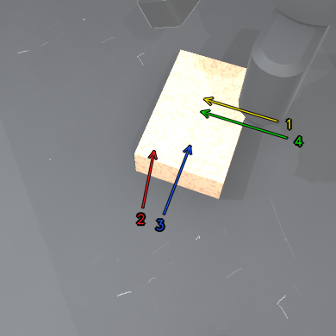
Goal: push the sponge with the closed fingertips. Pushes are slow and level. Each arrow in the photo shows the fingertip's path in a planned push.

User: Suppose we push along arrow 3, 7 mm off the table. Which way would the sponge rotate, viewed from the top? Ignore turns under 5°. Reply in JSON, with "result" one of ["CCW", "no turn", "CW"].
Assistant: {"result": "no turn"}
